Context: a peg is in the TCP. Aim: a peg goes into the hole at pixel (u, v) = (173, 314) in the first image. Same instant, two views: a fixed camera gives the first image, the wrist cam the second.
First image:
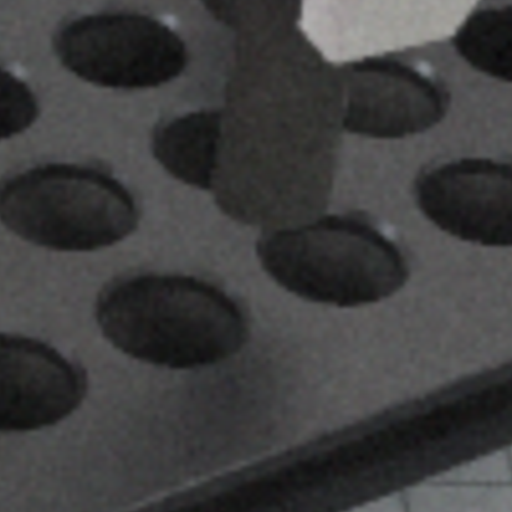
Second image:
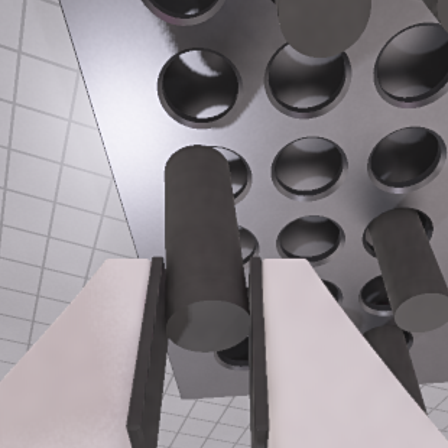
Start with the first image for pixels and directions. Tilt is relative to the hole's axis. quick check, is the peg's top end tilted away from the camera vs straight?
yes
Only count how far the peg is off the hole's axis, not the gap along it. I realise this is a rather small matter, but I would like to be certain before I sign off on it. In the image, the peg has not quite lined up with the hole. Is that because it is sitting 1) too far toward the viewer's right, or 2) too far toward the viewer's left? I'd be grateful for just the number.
1
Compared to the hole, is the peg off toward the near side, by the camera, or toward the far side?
Toward the far side, 5.1 mm.
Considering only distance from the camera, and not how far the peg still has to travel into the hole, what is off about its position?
It is too far from the camera
